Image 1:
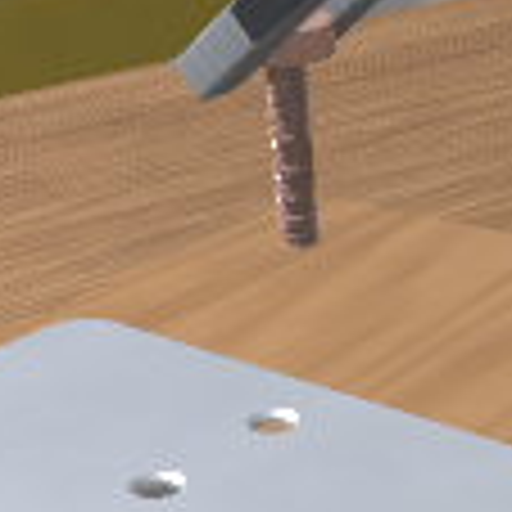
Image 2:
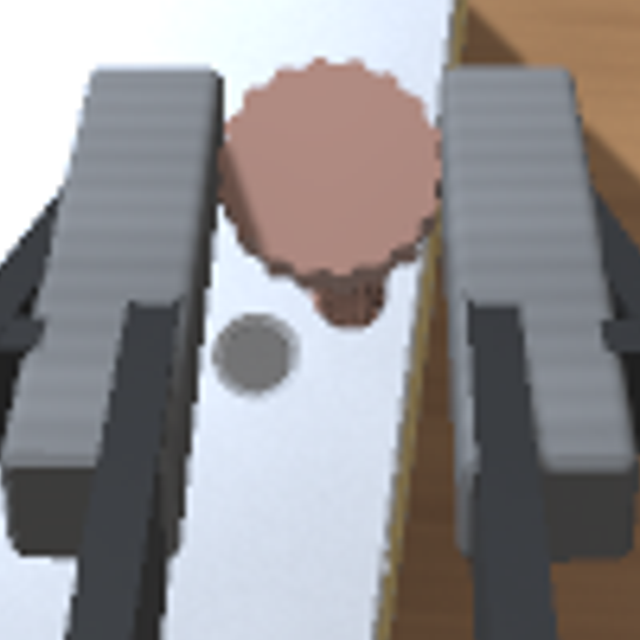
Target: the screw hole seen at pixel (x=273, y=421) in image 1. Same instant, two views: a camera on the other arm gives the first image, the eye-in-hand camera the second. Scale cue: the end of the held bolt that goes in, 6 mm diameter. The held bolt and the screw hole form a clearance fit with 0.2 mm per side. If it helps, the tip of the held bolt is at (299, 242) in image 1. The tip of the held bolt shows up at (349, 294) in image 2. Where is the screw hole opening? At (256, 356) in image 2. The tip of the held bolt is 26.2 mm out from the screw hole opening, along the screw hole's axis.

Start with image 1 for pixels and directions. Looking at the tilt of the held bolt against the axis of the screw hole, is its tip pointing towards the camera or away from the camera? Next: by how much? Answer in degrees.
away, 2°

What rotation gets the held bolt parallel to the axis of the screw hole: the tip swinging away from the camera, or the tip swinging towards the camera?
towards

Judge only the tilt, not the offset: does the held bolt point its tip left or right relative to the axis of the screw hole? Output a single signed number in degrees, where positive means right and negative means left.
0

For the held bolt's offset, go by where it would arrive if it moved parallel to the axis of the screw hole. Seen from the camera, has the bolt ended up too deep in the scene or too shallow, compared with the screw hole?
Too deep

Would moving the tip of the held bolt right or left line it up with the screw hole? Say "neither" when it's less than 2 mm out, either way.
left

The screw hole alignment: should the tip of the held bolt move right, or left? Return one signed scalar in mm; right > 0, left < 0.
-6.0

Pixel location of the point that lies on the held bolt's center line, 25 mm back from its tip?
(286, 81)

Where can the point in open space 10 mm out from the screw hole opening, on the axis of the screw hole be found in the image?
(268, 361)

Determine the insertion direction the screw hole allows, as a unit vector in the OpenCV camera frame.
[0.06, 0.91, 0.40]

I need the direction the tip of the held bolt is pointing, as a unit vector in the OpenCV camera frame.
[0.06, 0.90, 0.43]

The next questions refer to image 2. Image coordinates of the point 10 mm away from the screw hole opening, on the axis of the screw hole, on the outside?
(250, 329)

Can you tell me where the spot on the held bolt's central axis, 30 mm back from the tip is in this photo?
(332, 182)

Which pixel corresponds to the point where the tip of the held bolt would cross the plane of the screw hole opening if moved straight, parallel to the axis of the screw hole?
(352, 368)

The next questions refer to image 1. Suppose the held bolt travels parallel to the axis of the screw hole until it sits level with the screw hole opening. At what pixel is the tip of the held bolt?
(311, 400)

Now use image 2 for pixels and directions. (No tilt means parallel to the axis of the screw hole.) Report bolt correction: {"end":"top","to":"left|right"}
{"end":"top","to":"right"}

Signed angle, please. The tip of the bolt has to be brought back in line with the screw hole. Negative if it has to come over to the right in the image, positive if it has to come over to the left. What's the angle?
2°
